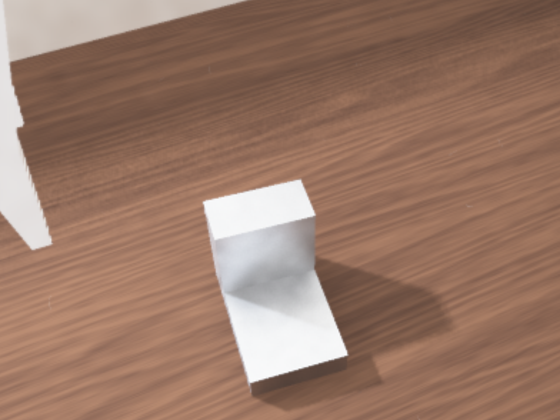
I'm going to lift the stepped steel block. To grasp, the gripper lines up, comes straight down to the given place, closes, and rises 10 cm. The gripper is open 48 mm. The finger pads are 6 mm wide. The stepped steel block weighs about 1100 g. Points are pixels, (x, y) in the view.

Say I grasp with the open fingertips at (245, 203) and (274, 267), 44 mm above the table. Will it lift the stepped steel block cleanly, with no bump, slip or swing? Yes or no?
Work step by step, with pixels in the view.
Way in: clear.
The fingers overlap it by 21 mm from their tips.
Width at the pads: 26 mm
Once gripped, the pads press on it about 5° from head-on.
Weight: about 1100 g
Center of mass: (270, 276), 14 mm horizontally from the middle of where it's gripped
The pads can hold that.
Answer: Yes
